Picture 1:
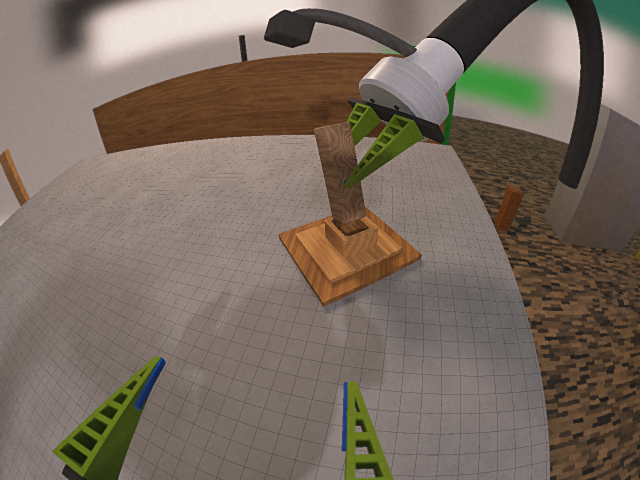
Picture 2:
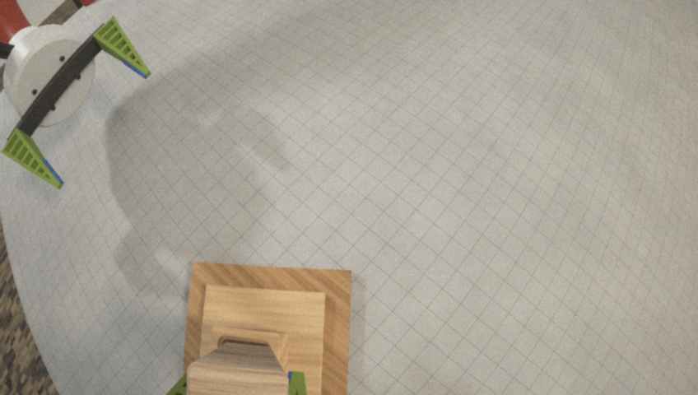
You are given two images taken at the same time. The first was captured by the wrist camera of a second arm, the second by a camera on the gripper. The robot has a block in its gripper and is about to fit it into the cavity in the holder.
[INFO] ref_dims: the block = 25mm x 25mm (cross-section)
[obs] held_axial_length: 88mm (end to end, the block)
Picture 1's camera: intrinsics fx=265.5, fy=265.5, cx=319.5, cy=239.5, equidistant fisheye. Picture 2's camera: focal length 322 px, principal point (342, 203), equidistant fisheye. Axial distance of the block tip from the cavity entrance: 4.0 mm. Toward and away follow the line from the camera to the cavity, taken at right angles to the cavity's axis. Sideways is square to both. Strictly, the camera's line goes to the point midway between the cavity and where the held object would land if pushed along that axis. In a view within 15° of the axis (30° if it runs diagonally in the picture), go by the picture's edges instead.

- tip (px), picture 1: (349, 217)
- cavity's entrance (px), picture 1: (351, 223)
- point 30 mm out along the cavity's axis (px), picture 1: (351, 196)
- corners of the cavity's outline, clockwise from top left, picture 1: (332, 220), (355, 213), (370, 226), (346, 235)
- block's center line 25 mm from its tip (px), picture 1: (344, 192)
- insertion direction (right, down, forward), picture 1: [0.05, 0.76, 0.64]
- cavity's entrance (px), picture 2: (242, 365)
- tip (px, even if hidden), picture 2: (247, 368)
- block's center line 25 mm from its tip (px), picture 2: (245, 376)
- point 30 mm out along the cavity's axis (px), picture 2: (217, 371)
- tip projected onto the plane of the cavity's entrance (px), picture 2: (249, 367)
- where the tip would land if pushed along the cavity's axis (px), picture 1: (349, 221)
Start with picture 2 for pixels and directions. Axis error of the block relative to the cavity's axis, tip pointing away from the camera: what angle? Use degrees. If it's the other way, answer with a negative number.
18
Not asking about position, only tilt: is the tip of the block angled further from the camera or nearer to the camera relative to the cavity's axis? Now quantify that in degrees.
18° further
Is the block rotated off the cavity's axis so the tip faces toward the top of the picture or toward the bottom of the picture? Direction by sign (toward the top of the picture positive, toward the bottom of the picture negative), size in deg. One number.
7
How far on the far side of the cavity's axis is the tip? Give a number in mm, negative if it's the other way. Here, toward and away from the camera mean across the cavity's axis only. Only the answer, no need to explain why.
-3.6
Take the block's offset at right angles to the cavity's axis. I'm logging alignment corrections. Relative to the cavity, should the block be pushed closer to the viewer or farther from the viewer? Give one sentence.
It should be pushed farther from the viewer.
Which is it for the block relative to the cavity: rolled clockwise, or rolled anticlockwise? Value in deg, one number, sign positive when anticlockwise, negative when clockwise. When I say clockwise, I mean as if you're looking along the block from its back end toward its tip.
0
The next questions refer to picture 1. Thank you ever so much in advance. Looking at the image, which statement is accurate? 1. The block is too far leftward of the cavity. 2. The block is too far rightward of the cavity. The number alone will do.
1
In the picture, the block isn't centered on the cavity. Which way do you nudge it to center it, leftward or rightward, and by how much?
Rightward, 1.8 mm
